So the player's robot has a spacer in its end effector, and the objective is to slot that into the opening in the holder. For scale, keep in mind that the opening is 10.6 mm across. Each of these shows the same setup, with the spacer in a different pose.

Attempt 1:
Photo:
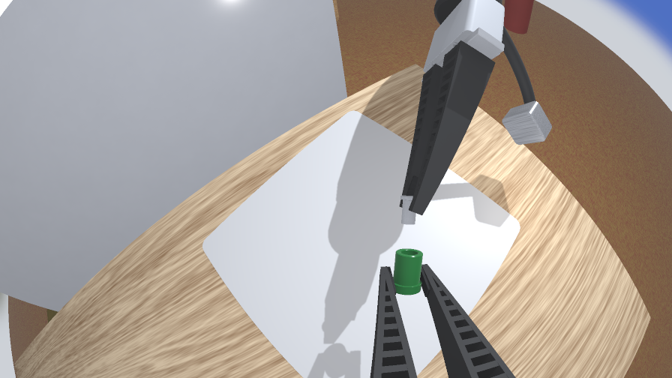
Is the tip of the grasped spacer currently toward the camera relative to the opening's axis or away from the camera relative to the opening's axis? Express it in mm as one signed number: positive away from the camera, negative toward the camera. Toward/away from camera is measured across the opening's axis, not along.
8.0
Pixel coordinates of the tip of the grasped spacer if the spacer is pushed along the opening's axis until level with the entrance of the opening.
(406, 248)

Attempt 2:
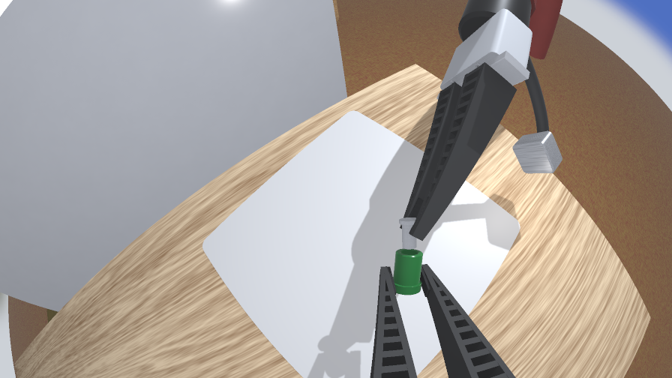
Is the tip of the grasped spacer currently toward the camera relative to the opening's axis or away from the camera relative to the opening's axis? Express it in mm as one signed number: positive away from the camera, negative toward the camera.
-0.1
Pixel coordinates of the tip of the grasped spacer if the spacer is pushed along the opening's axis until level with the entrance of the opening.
(409, 252)

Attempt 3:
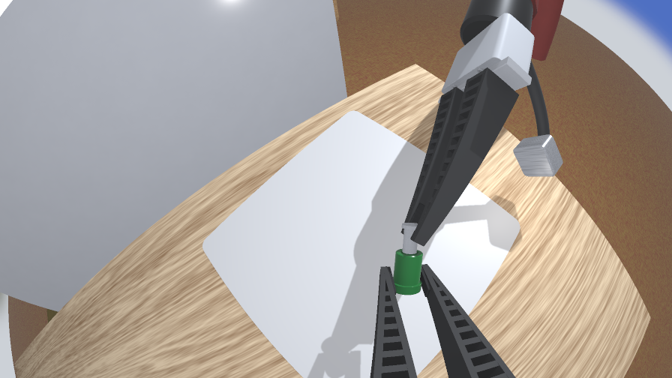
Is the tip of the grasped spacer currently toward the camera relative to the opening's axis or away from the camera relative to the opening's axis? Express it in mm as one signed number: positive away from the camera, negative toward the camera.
0.0
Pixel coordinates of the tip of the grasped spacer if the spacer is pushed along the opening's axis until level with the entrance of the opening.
(409, 252)

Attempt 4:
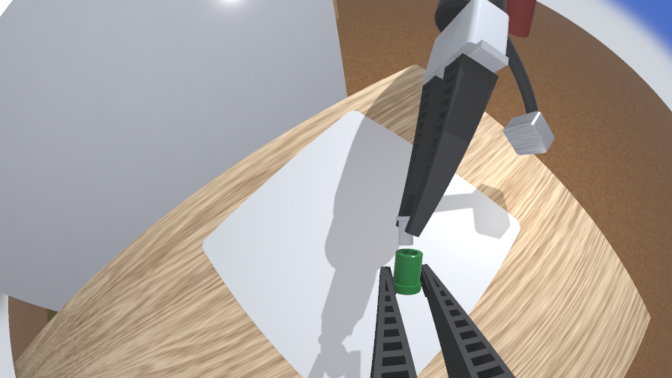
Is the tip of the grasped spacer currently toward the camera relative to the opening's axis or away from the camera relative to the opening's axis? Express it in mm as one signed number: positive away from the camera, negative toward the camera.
1.0
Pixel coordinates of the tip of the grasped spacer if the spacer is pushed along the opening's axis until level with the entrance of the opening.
(405, 251)
